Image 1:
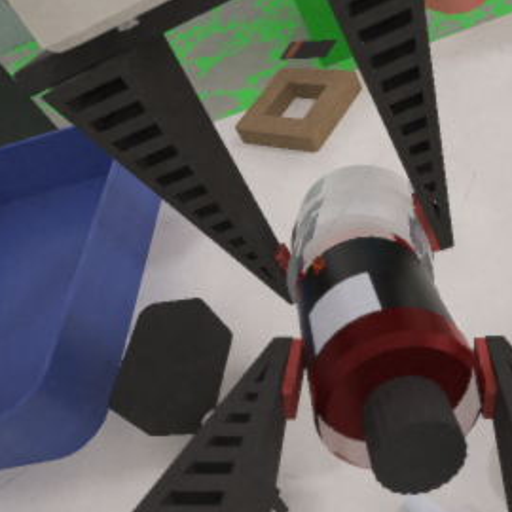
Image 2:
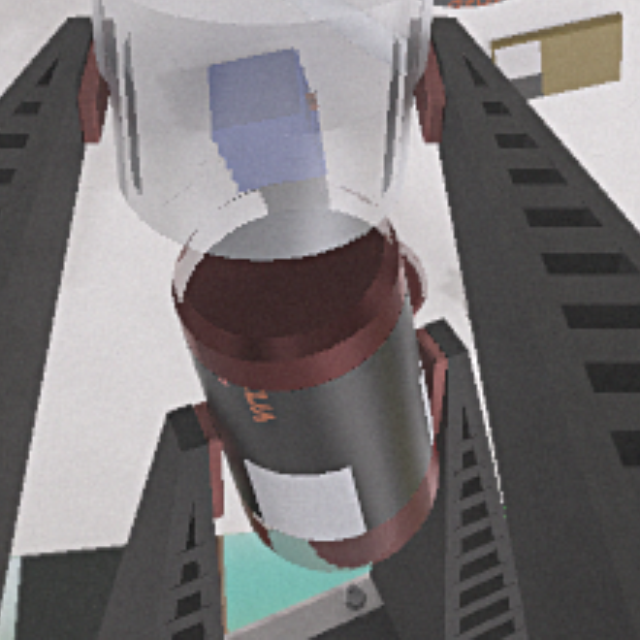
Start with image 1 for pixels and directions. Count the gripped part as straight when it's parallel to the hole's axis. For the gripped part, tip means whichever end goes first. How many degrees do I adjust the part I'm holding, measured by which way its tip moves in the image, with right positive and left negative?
11°

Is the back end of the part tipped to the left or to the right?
right

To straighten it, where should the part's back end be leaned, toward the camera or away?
It should be leaned away from the camera.

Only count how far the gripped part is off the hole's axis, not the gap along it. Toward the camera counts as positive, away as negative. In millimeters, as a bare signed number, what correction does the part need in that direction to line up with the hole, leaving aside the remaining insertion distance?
-6
